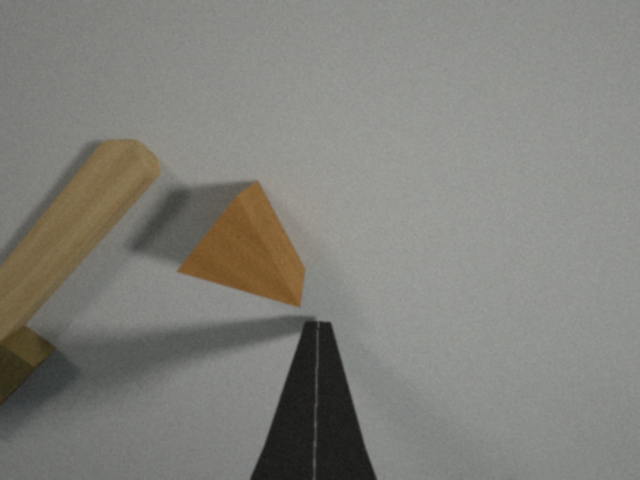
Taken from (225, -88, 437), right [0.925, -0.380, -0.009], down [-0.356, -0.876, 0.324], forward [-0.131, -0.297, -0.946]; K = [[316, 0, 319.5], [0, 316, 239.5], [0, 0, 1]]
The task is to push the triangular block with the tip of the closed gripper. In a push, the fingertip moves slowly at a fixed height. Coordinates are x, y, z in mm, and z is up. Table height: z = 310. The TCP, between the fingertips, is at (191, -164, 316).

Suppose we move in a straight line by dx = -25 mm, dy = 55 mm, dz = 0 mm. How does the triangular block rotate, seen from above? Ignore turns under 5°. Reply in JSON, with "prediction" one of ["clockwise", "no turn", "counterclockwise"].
{"prediction": "clockwise"}

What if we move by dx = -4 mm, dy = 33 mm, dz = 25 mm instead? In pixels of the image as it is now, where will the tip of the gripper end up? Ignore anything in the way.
(270, 297)

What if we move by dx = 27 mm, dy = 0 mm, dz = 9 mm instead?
(379, 318)

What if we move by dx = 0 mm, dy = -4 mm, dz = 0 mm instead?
(321, 333)

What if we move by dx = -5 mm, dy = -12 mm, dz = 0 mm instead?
(318, 351)

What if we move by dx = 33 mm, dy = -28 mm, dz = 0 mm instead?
(407, 351)
